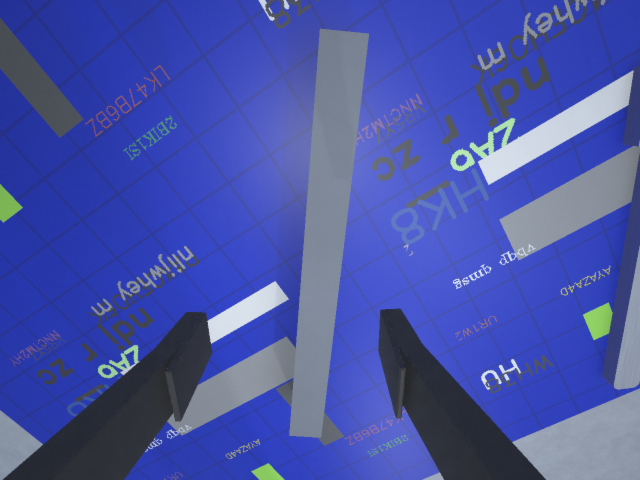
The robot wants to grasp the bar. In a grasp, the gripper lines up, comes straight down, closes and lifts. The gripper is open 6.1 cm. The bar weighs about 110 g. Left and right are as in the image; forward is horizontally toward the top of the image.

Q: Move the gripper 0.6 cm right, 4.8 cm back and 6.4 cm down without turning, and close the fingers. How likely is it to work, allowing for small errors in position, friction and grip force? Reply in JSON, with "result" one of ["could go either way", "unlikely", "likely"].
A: {"result": "likely"}

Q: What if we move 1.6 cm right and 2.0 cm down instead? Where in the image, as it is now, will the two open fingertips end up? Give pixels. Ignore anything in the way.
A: (262, 303) and (407, 301)

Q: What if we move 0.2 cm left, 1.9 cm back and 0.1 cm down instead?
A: (211, 372) and (371, 370)

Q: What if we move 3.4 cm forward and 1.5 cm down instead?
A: (211, 231) and (377, 228)

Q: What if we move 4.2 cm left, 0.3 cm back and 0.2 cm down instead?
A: (97, 336) and (262, 334)

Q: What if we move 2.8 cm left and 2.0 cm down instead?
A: (157, 304) and (303, 302)

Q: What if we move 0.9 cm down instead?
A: (216, 320) and (375, 318)

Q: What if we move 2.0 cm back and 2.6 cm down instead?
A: (231, 335) and (366, 333)

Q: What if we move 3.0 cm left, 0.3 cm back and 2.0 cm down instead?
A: (154, 309) and (298, 307)
